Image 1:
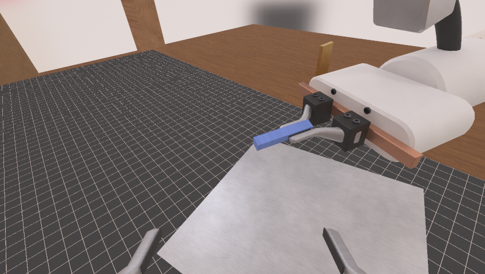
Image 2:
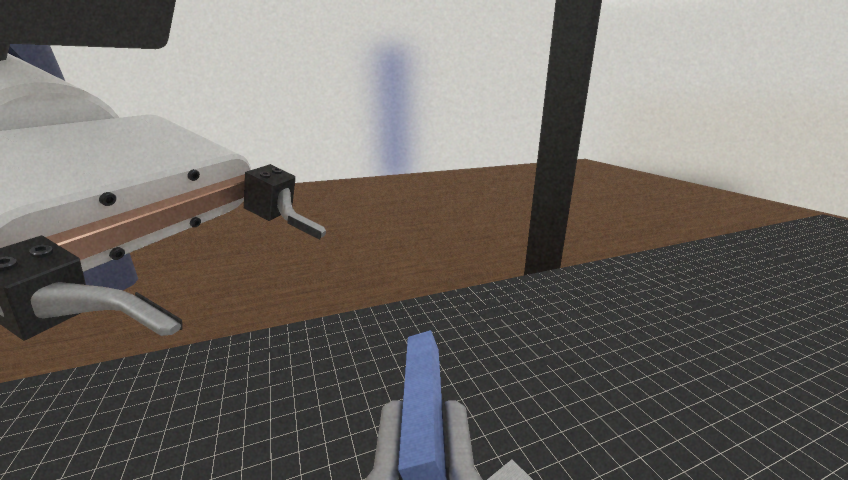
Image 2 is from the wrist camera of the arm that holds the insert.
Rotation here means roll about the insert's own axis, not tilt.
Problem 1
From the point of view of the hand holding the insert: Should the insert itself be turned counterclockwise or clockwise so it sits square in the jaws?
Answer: clockwise
